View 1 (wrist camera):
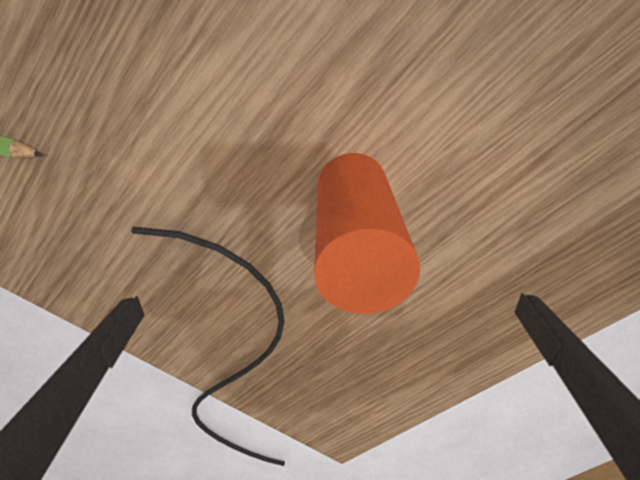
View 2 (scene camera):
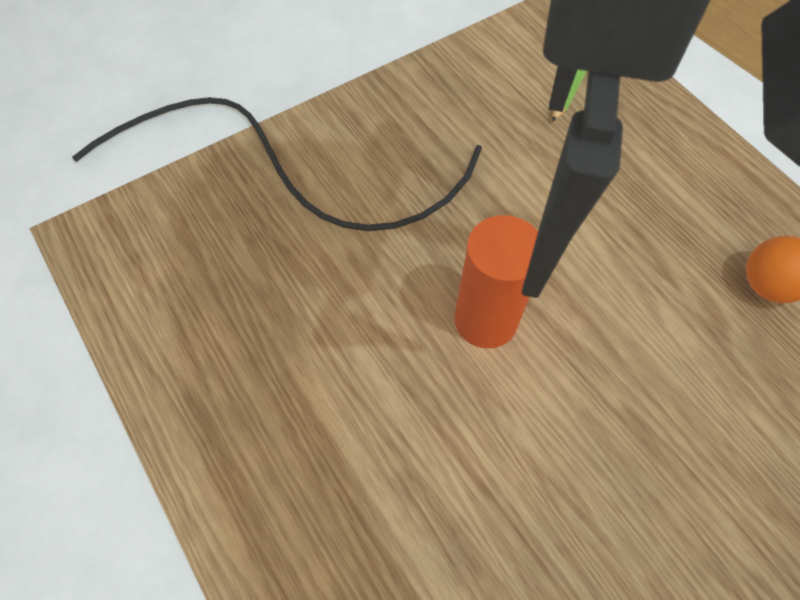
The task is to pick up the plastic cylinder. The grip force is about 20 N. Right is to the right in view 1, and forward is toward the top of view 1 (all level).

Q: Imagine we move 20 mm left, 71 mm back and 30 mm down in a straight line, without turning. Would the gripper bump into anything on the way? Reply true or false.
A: false
